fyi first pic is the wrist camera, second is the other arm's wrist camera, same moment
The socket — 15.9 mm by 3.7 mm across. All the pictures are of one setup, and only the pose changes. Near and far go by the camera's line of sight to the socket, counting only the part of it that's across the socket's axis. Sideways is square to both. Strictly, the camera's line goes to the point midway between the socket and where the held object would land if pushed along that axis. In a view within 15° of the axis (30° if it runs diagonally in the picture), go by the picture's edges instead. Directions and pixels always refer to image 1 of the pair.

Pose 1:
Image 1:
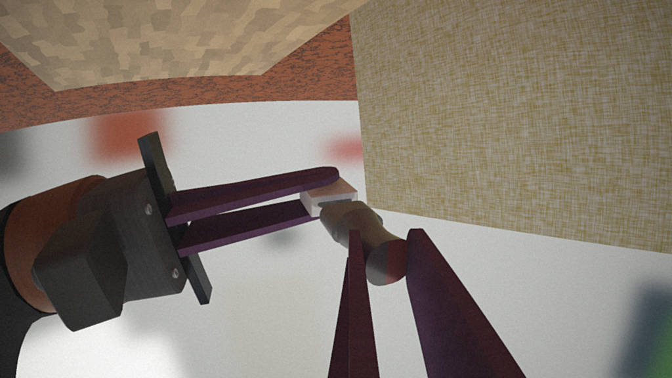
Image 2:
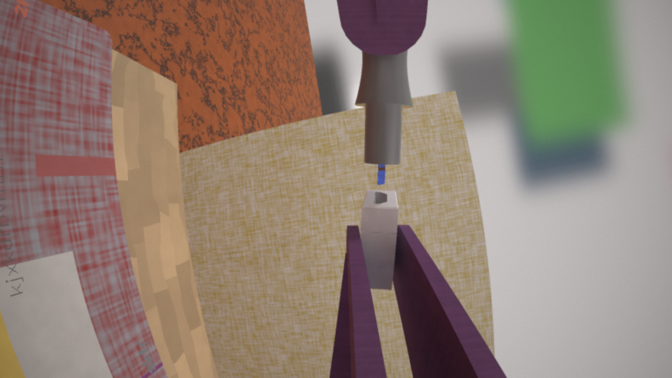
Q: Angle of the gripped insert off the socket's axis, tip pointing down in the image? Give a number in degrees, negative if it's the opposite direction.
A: 0

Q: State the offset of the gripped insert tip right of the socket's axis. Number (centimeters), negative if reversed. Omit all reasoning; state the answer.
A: 0.01

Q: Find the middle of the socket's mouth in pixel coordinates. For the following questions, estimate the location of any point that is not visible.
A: (335, 204)

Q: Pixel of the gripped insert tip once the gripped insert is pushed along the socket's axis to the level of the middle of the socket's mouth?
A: (335, 204)

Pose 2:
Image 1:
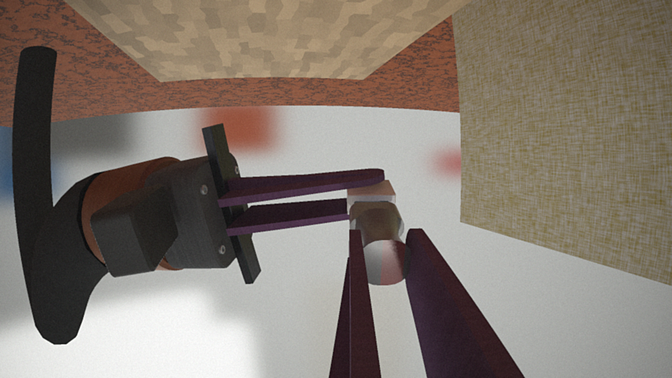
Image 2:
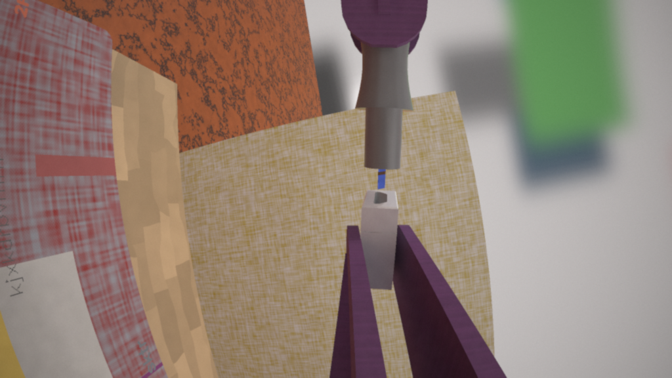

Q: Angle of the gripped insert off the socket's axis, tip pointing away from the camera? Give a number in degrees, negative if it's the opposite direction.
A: 0

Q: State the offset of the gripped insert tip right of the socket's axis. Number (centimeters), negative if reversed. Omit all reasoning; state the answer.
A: 0.00

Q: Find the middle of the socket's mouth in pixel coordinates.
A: (371, 204)

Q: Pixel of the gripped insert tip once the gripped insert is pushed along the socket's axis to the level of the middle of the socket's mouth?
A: (371, 204)

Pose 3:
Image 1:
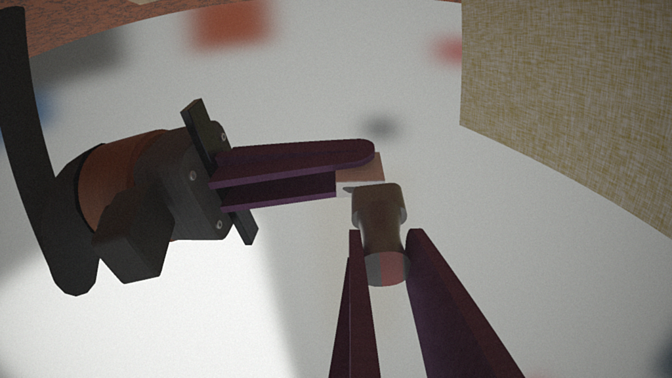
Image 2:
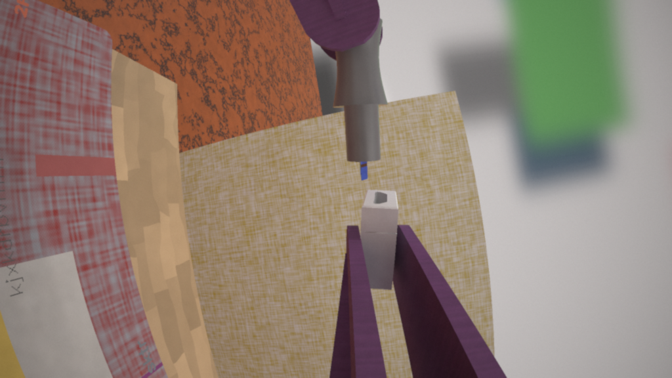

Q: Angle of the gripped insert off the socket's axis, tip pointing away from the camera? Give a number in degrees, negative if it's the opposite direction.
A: 4

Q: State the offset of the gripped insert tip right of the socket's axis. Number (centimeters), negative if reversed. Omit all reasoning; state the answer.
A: 0.68

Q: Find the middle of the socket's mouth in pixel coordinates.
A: (360, 189)

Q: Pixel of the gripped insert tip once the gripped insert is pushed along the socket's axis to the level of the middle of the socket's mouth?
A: (374, 179)

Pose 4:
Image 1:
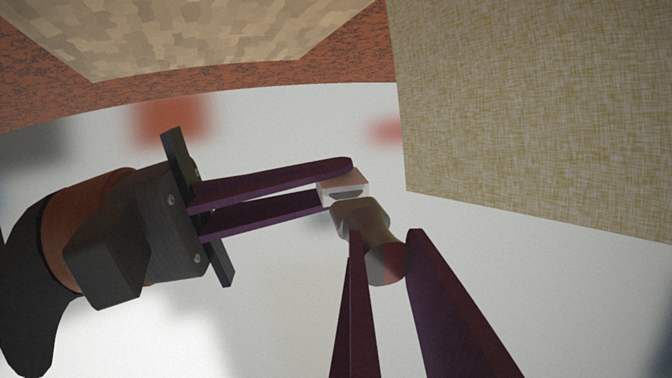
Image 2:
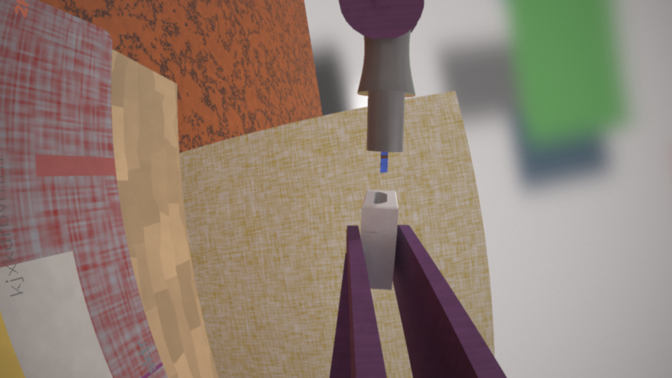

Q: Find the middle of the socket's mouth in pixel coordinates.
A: (346, 195)

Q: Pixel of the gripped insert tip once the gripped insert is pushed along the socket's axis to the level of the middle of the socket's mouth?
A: (346, 196)
